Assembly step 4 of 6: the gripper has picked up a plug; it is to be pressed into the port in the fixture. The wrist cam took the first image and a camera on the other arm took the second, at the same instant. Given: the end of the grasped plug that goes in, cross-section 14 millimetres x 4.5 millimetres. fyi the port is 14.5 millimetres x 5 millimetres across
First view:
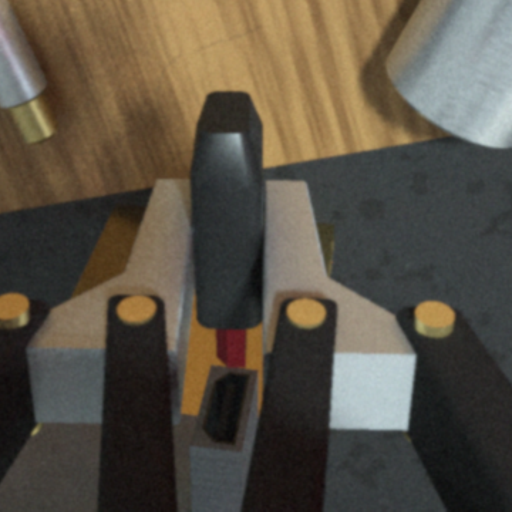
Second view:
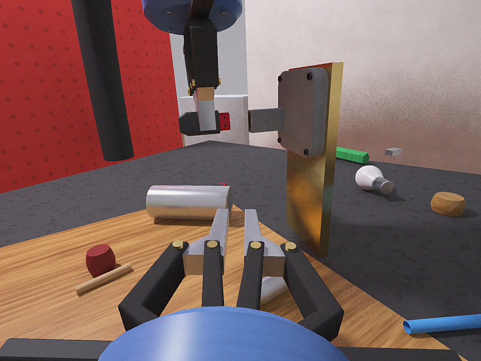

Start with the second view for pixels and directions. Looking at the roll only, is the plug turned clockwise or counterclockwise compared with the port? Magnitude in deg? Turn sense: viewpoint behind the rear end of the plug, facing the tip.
Counterclockwise, 8°
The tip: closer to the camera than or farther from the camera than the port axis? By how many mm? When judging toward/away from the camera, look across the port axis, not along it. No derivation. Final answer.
Farther, 1.3 mm
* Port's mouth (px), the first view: [225, 406]
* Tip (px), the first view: [232, 335]
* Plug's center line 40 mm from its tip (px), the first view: [227, 113]
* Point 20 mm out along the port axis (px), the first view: [224, 312]
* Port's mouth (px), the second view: [249, 121]
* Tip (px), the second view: [229, 121]
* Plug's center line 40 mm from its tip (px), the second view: [179, 125]
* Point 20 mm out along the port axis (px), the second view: [226, 123]
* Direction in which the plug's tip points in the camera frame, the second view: [0.96, -0.13, 0.25]
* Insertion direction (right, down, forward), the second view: [0.96, -0.13, 0.24]
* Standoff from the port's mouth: 16.7 mm
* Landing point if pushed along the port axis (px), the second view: [249, 119]
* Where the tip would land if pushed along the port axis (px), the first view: [233, 413]
